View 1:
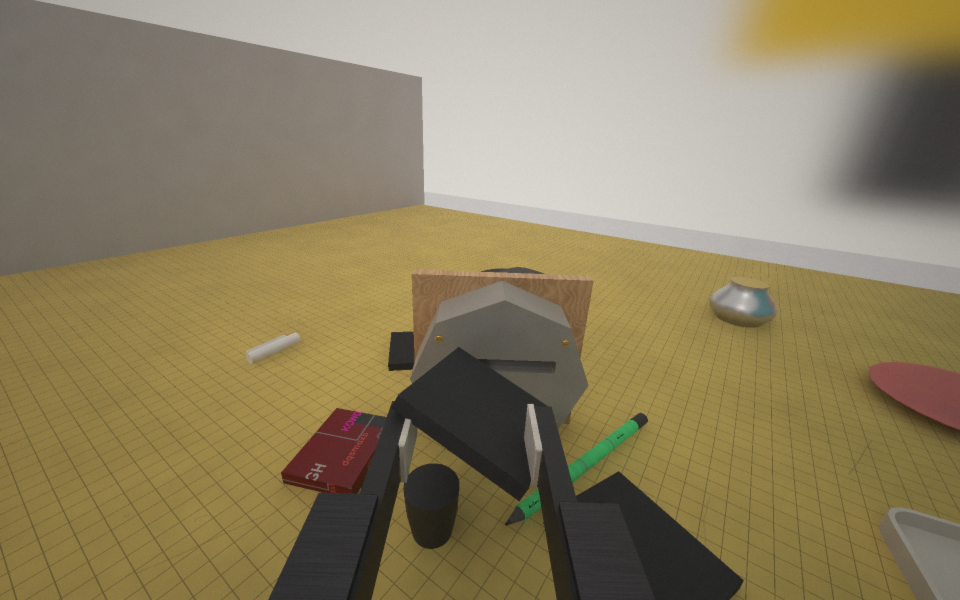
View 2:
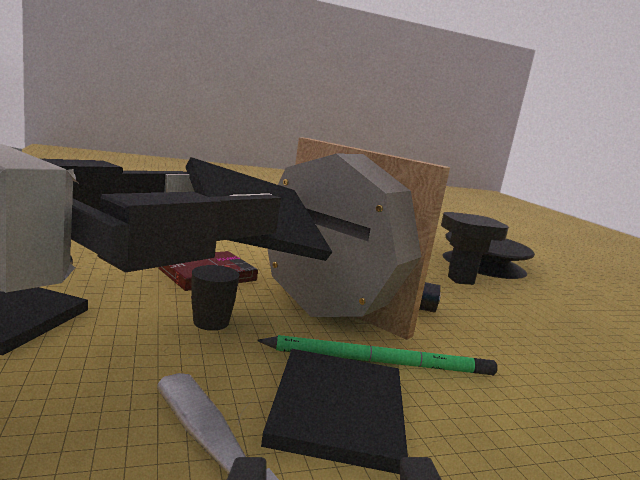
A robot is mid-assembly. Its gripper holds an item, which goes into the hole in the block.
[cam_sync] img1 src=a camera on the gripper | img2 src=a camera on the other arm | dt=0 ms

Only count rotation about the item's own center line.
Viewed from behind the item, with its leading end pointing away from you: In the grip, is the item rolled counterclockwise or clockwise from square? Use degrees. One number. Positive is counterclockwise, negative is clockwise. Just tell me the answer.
-28
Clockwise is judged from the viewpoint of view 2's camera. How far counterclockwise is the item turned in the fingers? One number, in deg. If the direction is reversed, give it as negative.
-28
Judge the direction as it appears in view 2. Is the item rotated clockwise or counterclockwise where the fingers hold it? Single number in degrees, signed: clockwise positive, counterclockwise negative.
28
